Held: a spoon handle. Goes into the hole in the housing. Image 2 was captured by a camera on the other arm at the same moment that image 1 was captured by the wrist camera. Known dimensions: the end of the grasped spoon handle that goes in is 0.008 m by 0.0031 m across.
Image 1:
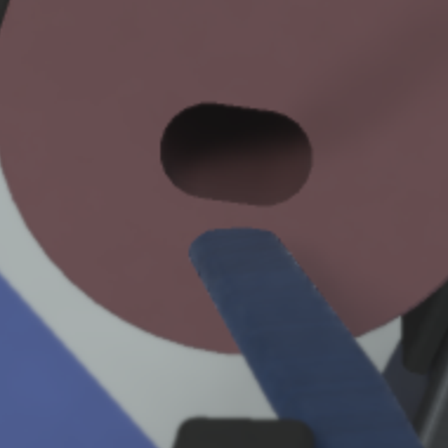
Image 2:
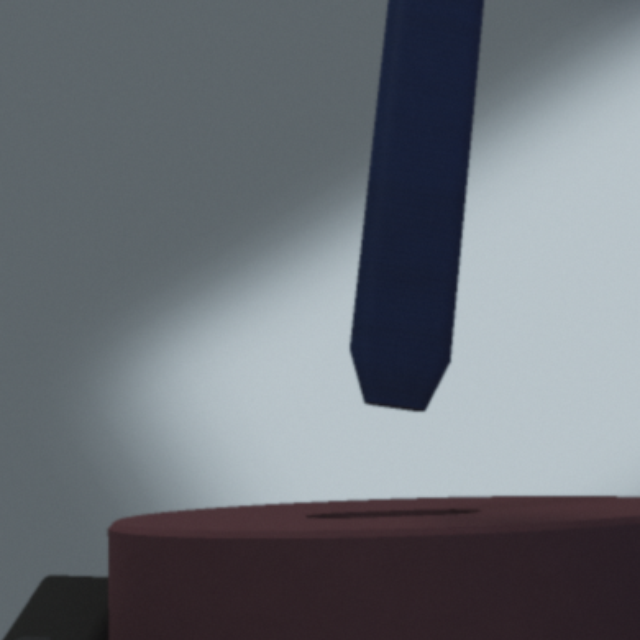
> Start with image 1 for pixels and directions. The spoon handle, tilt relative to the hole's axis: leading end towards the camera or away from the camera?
Away
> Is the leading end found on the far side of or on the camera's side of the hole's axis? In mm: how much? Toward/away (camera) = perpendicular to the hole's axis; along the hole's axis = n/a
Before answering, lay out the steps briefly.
Image 1: leading end at (227, 238), hole at (236, 154)
Image 2: leading end at (394, 407), hole at (393, 513)
Let g be the gap along the axis, d the offset away from image 1's camera, and s the offset to the right in image 1
s ≈ -0.6 mm
In image 1 it looks 7.3 mm out along the axis: 0.28 g + 0.96 d + 0.01 s = 7.3
In image 2 it looks 8.0 mm out along the axis: 1.0 g - 0.05 d + 0.01 s = 8.0
Solving: g = 8.3 mm, d = 5.2 mm
=> Far side, 5.2 mm
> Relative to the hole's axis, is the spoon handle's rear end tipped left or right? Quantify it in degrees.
Right, 9 degrees
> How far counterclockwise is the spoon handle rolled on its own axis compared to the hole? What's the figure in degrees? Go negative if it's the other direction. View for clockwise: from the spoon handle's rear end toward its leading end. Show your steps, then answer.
Across its leading end, its midline runs from (200, 240) to (254, 236)
Matched to the hole, that would run from (201, 236) to (254, 241)
So it's rolled about 10° counterclockwise
=> 10
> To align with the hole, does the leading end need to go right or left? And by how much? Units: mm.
Right, 0.6 mm
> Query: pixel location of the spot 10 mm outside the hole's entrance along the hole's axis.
(236, 187)
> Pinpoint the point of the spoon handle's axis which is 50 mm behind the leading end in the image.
(352, 431)
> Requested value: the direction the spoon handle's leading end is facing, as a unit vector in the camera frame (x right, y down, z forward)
[-0.17, -0.11, 0.98]
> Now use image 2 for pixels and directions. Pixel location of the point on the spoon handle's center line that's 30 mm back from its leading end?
(431, 43)
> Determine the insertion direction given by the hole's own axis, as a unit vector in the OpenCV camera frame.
[0.03, 0.99, -0.13]
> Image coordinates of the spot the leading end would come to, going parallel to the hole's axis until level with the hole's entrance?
(399, 517)
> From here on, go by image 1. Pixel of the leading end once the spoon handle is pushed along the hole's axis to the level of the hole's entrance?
(228, 209)
